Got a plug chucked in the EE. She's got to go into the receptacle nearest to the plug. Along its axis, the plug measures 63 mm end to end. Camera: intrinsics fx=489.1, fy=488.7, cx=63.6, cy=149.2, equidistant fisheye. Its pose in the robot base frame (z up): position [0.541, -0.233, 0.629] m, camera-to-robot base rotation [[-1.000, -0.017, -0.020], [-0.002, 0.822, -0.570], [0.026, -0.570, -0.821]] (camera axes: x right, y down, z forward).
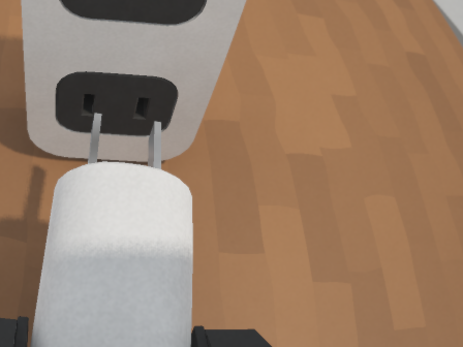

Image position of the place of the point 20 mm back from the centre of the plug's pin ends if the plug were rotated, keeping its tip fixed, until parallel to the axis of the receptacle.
[127, 208]
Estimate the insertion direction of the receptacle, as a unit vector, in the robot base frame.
[-0.05, -1.00, 0.00]
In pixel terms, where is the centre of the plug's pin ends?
[125, 125]
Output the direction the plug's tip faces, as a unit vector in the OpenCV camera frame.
[0.12, -0.81, 0.57]
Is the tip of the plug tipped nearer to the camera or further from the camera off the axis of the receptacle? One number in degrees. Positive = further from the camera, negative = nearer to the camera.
1
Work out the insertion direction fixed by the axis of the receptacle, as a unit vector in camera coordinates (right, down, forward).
[0.05, -0.82, 0.57]
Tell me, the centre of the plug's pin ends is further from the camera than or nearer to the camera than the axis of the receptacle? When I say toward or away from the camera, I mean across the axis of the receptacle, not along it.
nearer
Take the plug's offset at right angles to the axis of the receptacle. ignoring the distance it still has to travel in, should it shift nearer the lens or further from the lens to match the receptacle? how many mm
further from the lens, 6.1 mm
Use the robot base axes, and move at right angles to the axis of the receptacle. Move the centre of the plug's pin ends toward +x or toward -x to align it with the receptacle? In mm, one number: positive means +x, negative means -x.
1.5
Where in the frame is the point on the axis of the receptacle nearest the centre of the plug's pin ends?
[115, 142]
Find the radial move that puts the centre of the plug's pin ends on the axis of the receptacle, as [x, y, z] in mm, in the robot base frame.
[1.5, -0.1, -6.3]
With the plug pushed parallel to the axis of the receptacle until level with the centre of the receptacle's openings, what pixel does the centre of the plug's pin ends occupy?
[124, 89]
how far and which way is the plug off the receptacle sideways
2.3 mm right
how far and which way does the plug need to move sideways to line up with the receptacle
2.3 mm left
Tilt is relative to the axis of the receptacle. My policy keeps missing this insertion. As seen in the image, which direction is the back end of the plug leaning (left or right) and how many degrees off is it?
Left, 4 degrees
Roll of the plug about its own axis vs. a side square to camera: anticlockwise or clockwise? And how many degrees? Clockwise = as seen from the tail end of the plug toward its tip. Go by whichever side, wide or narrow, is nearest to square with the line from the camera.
7° clockwise
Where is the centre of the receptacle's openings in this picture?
[115, 106]
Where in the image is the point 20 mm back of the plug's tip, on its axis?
[120, 207]
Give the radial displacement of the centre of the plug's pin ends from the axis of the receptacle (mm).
6.5
